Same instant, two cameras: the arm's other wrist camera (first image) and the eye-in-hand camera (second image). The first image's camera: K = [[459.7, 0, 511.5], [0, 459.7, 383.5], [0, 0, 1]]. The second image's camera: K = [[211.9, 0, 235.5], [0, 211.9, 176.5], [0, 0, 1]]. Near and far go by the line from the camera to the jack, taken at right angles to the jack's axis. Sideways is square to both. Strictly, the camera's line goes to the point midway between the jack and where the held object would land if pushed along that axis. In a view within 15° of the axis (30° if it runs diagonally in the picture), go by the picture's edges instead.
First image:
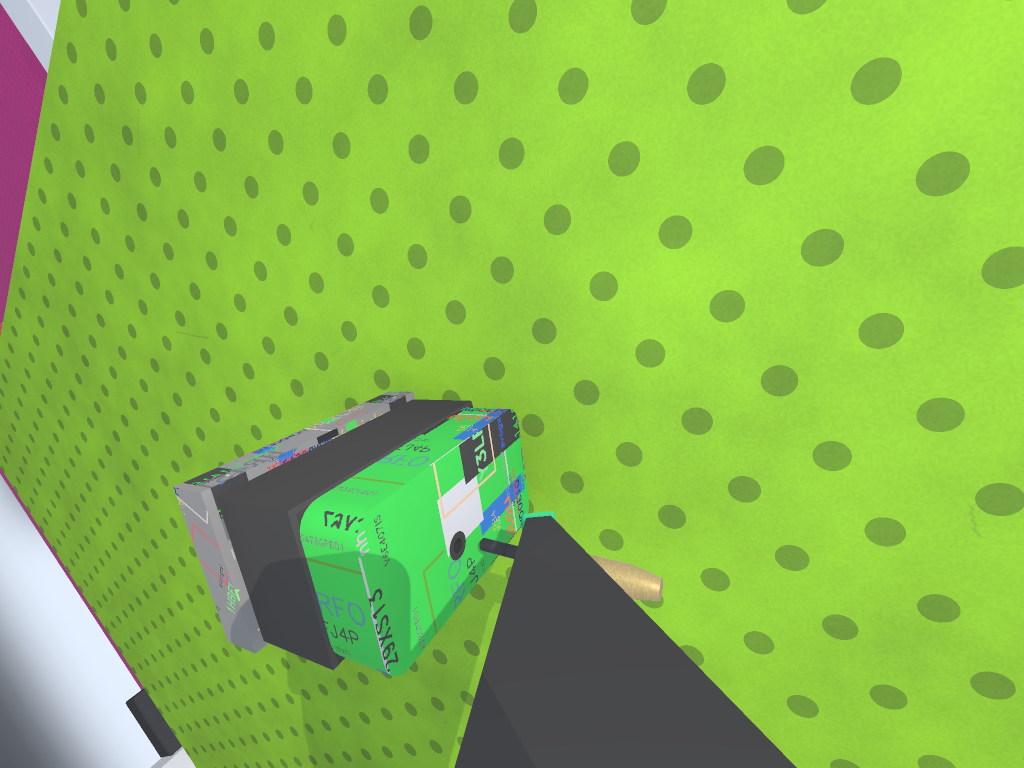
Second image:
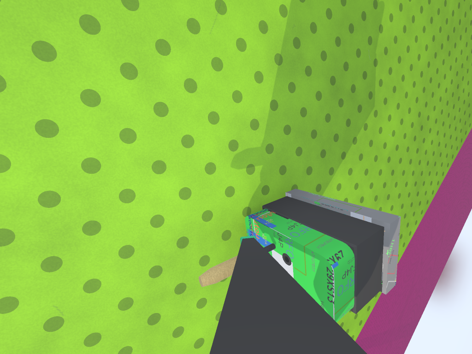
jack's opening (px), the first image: [457, 545]
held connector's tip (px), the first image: [481, 543]
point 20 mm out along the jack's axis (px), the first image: [526, 559]
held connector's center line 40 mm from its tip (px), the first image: [623, 579]
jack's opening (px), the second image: [286, 259]
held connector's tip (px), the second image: [274, 245]
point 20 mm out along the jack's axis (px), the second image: [259, 275]
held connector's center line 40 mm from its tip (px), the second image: [216, 274]
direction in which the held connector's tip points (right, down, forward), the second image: [0.84, -0.20, 0.50]
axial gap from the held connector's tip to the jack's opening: 1.1 mm
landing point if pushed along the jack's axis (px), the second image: [275, 245]
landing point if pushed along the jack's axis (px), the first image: [478, 543]
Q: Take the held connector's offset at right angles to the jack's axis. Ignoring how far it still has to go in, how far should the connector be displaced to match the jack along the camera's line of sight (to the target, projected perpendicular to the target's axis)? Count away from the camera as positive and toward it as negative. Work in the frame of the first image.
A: -10.2 mm
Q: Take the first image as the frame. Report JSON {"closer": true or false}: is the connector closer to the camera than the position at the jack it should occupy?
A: {"closer": false}
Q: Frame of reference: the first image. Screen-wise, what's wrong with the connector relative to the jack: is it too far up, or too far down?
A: It's too far up on the screen.
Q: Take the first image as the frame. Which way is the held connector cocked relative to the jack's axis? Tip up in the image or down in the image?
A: up
